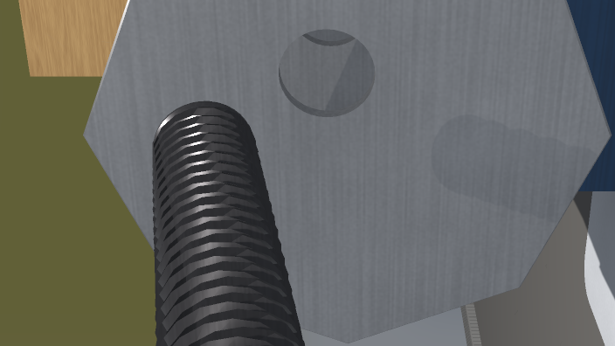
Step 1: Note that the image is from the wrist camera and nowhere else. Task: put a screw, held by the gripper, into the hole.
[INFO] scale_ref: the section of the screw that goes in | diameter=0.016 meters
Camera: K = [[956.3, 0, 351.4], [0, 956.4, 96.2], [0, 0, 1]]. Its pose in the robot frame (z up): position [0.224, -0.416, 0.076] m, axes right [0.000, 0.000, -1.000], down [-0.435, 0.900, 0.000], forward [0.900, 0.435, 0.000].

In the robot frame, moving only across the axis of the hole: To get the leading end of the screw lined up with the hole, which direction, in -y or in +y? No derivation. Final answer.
+y
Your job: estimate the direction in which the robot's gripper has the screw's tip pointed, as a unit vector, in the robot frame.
[0.98, 0.02, 0.20]
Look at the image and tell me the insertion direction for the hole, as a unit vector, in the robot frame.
[1.00, 0.00, 0.00]
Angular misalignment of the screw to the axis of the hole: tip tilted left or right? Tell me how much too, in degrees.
11 degrees left
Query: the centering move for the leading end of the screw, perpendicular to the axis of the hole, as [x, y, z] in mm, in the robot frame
[0.0, 0.8, -18.3]
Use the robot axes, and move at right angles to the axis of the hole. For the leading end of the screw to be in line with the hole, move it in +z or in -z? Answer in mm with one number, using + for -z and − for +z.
18
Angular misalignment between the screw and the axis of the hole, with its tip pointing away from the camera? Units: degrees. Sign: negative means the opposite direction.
4
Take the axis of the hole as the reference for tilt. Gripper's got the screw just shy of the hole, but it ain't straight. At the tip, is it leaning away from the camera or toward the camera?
Away
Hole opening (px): [326, 74]
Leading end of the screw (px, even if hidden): [203, 145]
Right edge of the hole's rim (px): [374, 82]
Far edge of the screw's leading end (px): [198, 185]
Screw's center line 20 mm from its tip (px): [212, 211]
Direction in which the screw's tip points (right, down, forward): [-0.20, -0.41, 0.89]
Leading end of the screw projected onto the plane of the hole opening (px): [225, 70]
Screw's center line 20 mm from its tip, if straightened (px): [183, 216]
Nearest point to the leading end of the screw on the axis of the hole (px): [322, 149]
